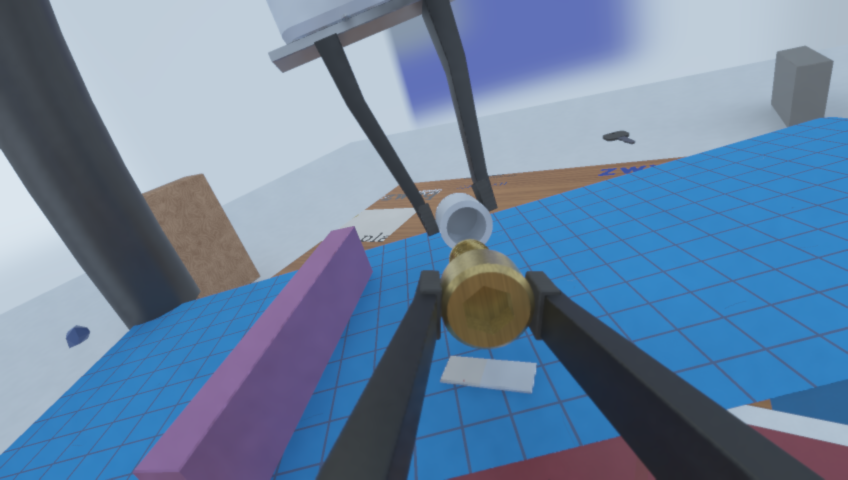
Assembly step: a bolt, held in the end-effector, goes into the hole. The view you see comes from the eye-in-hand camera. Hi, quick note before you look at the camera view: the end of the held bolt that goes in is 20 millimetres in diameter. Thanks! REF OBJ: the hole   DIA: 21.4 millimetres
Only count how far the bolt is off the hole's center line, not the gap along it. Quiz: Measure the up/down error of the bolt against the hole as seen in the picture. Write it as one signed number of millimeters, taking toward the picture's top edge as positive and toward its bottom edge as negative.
-8 mm

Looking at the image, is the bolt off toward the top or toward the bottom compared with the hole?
It's off toward the bottom of the image.

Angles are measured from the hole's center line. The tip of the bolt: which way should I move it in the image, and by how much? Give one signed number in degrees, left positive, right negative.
4°

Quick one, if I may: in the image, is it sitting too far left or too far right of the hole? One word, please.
left

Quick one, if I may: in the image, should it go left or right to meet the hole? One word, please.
right
